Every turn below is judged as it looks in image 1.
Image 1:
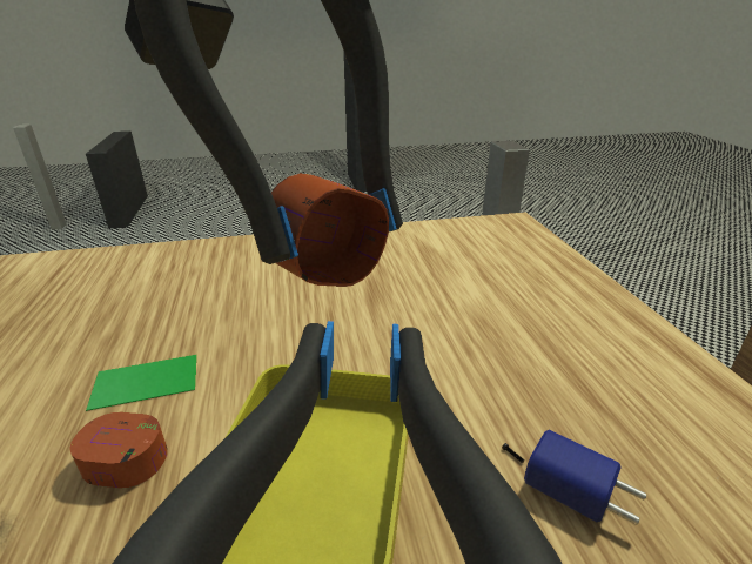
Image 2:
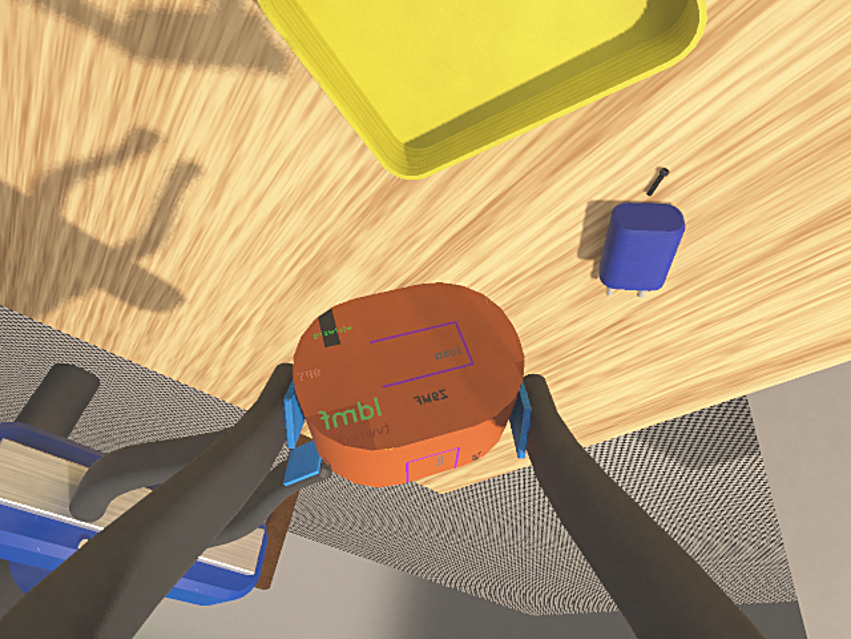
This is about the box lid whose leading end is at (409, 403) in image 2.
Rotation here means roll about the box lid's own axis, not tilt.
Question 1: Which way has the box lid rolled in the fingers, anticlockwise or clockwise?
Clockwise

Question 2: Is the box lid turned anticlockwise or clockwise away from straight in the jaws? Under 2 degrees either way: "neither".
Clockwise

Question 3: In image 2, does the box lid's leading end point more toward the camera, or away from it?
Away
